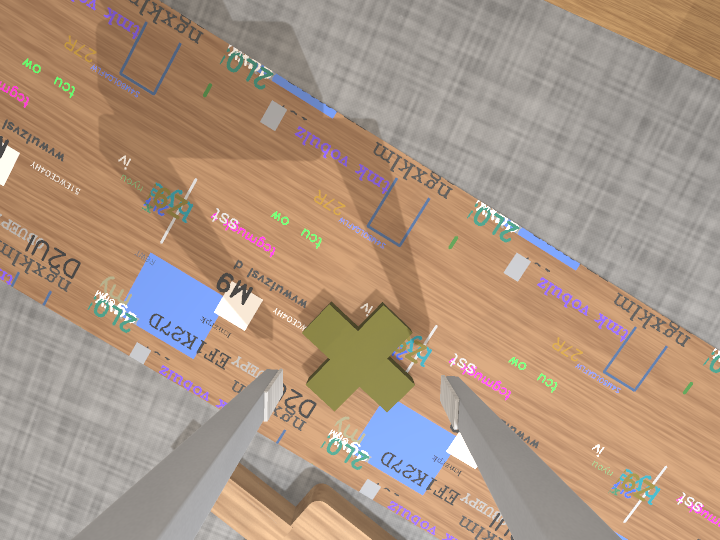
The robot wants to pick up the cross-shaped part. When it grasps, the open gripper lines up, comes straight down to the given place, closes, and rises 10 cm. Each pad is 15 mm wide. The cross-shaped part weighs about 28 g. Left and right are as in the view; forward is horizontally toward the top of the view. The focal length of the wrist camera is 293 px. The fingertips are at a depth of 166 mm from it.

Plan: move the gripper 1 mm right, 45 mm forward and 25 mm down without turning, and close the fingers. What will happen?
It slips out as the fingers close.

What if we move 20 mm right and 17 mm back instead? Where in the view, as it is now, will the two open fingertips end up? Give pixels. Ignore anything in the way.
[317, 410] and [474, 416]
